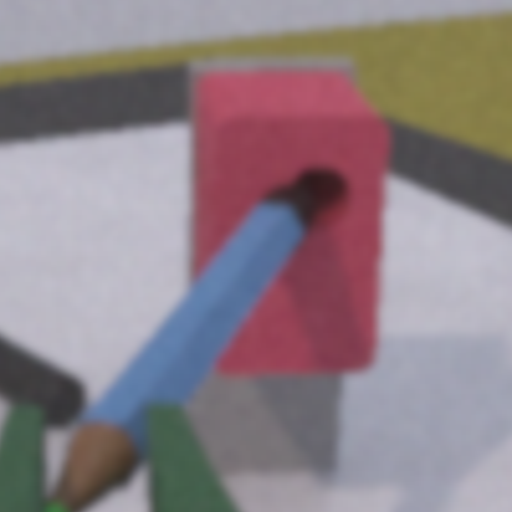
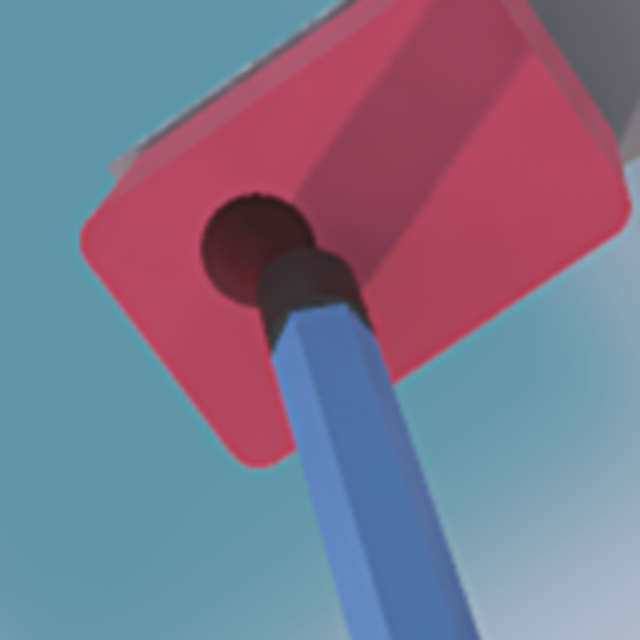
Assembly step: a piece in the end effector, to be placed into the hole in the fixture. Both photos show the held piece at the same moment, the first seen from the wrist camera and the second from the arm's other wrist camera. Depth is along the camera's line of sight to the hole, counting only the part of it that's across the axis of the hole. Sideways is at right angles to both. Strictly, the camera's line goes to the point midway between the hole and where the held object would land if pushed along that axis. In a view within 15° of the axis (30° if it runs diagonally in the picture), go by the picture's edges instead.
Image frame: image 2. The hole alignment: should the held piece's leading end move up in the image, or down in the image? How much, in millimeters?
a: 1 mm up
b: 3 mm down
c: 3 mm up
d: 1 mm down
c

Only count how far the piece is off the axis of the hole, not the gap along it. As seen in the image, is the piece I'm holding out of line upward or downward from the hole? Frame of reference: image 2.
downward

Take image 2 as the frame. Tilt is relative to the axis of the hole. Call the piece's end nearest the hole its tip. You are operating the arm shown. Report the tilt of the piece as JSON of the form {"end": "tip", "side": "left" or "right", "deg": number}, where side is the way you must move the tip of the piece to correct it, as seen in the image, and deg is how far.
{"end": "tip", "side": "right", "deg": 12.0}

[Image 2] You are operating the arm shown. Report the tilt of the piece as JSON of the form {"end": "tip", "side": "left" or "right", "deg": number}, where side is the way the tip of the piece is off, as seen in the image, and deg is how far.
{"end": "tip", "side": "left", "deg": 12.0}

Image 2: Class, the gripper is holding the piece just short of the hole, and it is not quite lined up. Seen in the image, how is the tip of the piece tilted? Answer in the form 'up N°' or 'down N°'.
up 16.5°
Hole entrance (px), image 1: [318, 197]
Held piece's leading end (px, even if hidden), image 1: [289, 210]
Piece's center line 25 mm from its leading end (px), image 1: [250, 261]
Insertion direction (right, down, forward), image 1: [-0.03, -0.33, 0.94]
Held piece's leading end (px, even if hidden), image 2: [305, 288]
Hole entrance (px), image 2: [259, 251]
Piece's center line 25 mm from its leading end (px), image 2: [351, 434]
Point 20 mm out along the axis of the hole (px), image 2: [237, 300]
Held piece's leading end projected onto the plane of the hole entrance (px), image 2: [306, 285]
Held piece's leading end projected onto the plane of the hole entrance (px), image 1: [287, 208]
